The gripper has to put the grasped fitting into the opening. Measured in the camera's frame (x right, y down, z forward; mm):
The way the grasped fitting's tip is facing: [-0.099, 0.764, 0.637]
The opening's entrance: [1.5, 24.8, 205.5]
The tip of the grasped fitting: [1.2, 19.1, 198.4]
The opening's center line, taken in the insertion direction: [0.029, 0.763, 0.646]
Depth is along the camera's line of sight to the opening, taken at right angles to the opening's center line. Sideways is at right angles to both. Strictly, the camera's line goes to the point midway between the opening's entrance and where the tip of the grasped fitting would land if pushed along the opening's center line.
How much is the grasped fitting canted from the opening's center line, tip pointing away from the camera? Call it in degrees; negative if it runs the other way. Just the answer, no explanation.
0
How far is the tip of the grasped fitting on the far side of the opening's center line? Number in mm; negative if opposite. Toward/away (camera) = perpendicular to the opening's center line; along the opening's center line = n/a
-1.7
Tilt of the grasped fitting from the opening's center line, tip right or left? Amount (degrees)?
left, 7°
